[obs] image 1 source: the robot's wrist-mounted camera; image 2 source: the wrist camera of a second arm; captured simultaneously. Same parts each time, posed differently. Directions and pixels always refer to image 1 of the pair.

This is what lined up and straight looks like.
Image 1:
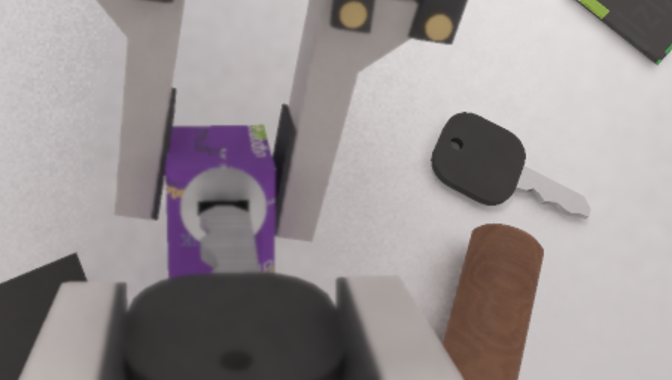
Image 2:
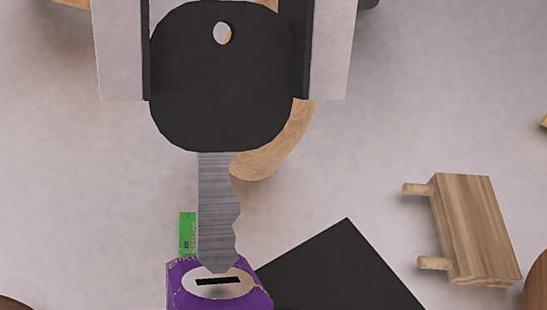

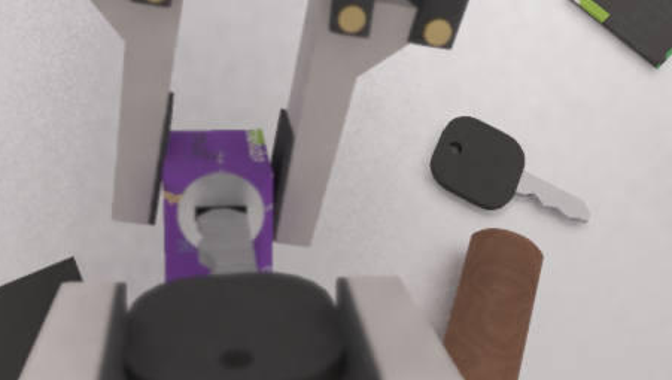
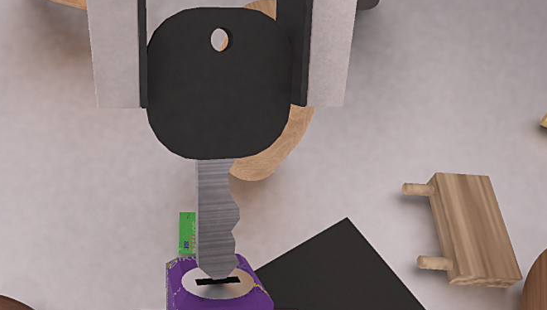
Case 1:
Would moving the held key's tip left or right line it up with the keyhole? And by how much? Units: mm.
0 mm

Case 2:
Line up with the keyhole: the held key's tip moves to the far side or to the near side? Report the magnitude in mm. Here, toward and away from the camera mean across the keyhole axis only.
0 mm

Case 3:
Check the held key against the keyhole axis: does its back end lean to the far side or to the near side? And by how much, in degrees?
near side, 1 degree

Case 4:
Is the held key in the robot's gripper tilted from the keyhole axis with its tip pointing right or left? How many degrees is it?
left, 1 degree
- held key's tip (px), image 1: (220, 215)
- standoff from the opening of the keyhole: 1 mm

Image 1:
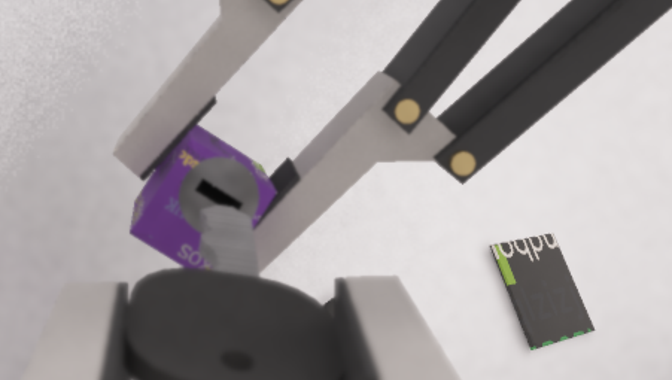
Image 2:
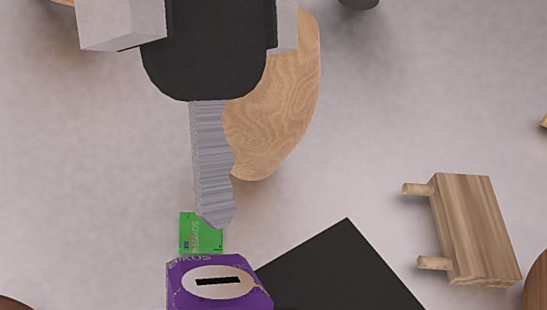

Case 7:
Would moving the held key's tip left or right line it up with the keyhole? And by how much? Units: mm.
0 mm

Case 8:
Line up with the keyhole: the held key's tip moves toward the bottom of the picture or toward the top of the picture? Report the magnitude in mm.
0 mm

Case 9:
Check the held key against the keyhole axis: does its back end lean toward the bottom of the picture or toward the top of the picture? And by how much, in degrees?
down, 9 degrees

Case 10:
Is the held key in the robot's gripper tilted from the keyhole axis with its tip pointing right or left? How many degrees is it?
right, 2 degrees
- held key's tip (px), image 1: (223, 213)
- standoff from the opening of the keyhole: 11 mm

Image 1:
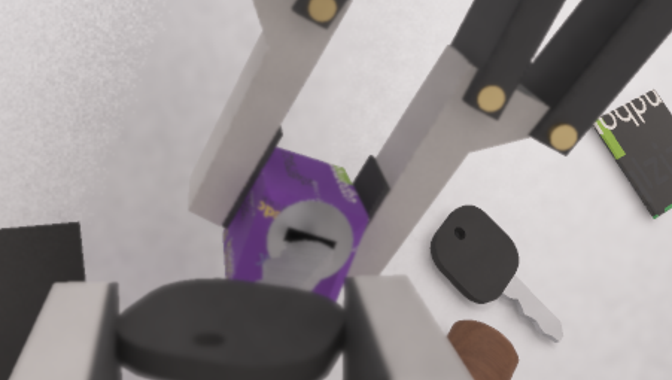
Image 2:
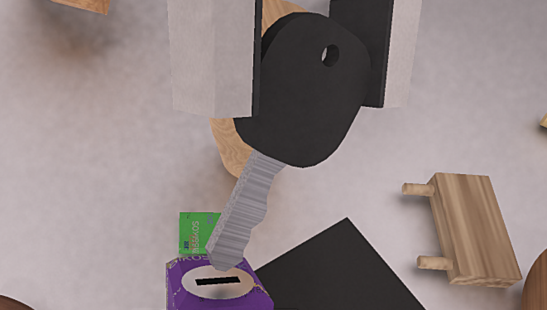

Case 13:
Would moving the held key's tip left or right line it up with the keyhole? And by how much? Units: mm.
0 mm

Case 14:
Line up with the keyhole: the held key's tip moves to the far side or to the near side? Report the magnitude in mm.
0 mm

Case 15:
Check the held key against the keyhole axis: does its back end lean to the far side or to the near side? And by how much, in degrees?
near side, 16 degrees

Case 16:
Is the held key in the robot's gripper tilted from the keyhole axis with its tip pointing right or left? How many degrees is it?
right, 19 degrees
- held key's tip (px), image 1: (312, 248)
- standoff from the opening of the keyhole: 3 mm
